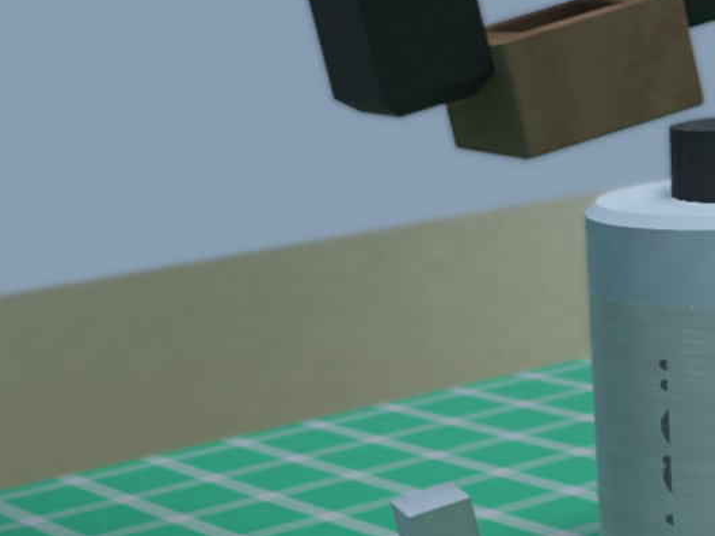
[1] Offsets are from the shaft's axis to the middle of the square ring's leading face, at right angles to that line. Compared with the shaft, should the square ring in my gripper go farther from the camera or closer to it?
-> It should go closer to the camera.
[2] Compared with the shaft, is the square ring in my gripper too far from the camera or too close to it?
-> It's too far from the camera.
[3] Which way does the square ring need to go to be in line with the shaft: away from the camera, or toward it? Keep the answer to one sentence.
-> It needs to go toward the camera.
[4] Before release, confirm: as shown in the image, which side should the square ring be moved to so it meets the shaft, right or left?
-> Left
